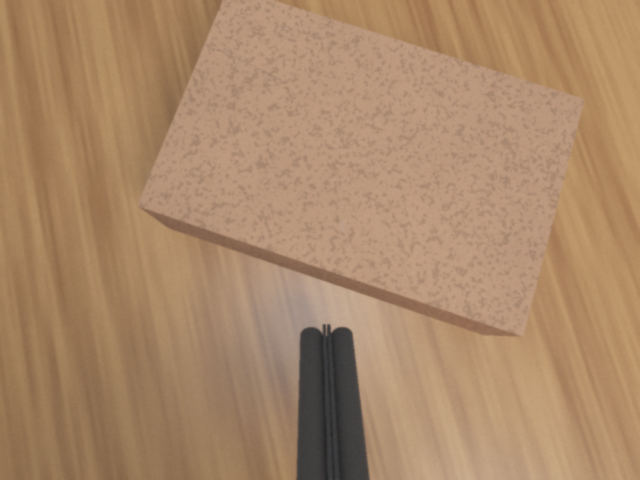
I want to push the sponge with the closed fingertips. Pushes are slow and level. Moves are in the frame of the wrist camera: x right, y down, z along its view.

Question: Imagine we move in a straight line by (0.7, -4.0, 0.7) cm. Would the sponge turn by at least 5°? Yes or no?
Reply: No

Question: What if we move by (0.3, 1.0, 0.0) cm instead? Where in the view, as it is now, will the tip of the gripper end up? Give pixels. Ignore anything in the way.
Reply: (336, 398)

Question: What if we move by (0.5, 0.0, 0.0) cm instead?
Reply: (346, 358)

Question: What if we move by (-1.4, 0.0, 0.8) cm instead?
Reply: (272, 352)
